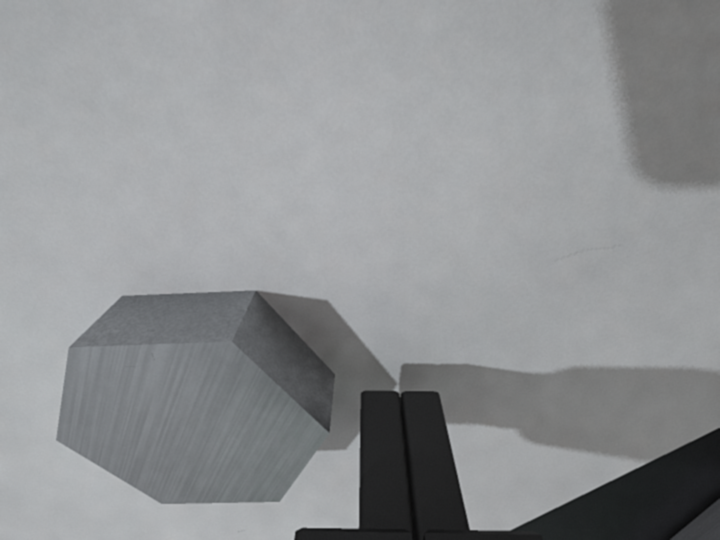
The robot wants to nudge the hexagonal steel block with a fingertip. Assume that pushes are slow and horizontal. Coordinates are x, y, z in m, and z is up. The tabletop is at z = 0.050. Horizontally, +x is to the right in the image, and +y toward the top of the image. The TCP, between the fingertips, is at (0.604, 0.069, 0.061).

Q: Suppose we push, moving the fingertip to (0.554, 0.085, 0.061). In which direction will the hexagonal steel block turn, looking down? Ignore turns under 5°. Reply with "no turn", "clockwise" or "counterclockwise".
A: counterclockwise

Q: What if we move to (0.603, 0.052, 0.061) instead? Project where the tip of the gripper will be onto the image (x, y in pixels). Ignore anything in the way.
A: (391, 448)

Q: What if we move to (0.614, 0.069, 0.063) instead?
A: (435, 413)

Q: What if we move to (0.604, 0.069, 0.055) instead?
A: (396, 391)
